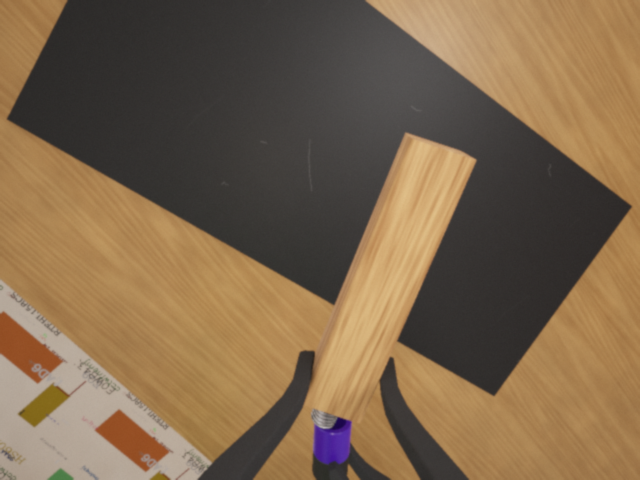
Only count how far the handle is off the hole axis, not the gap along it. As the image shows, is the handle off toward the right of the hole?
No
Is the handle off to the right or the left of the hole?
It's off to the left.
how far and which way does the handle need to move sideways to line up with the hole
4 mm right
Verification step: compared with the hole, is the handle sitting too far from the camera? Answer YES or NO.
NO
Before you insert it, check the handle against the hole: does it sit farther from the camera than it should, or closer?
Closer
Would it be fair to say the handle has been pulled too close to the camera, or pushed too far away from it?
pulled
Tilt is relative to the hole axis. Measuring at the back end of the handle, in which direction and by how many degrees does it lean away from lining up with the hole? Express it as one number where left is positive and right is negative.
-15°
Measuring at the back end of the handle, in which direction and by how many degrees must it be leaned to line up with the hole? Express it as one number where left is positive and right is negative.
+15°
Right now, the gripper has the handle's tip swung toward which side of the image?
Left
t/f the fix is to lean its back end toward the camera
false
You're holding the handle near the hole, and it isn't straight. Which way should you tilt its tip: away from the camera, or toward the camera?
toward
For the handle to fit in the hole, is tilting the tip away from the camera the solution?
No
